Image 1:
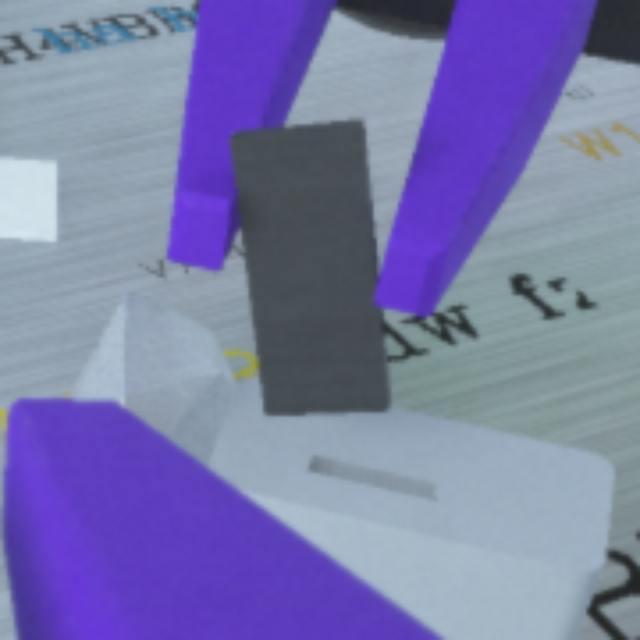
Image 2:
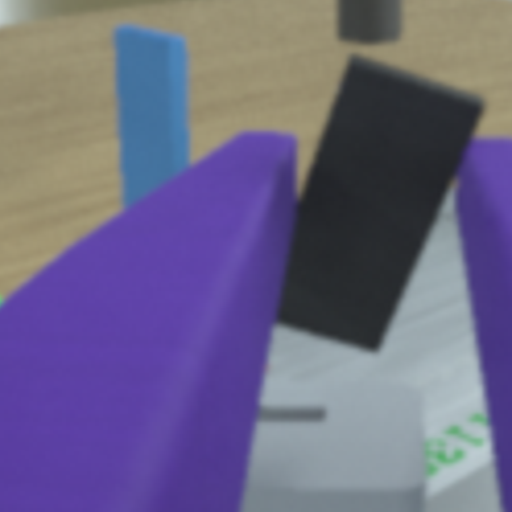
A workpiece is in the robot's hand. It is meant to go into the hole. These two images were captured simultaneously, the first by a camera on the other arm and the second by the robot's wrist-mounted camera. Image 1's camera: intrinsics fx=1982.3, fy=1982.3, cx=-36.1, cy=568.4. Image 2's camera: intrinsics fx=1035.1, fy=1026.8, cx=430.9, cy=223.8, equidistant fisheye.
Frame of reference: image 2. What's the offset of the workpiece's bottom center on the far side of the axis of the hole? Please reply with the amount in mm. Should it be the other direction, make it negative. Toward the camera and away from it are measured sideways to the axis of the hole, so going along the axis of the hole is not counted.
2.1

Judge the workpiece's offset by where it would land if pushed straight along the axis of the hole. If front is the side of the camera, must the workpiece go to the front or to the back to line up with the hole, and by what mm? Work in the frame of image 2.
To the front, 2.1 mm.

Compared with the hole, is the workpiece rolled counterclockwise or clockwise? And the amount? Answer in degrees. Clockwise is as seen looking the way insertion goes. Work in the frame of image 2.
0 deg

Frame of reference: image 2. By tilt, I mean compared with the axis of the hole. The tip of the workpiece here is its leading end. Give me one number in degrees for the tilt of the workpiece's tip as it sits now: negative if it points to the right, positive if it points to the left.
+17°

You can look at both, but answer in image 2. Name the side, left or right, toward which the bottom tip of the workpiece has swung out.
left

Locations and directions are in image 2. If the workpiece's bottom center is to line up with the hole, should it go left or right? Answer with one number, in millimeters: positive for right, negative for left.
-8.0

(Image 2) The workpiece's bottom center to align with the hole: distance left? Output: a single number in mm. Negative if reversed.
8.0

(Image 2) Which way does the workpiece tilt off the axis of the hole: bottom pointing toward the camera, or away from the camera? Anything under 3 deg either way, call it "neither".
away

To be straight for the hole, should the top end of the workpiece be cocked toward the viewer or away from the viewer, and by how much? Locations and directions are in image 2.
Away from the viewer, 12°
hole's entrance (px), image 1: [372, 477]
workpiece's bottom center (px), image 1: [327, 410]
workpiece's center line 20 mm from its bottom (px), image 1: [311, 265]
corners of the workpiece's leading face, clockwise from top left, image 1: [268, 408], [391, 403], [389, 412], [264, 417]
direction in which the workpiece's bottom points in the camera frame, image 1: [0.18, 0.88, 0.43]
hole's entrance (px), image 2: [260, 413]
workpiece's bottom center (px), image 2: [318, 331]
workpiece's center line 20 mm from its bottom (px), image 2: [367, 207]
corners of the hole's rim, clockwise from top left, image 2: [199, 404], [326, 408], [324, 422], [194, 418]
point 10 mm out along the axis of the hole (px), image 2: [257, 347]
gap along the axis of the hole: 11.1 mm
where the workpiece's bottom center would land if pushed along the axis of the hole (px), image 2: [319, 404]
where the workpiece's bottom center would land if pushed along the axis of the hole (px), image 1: [313, 476]
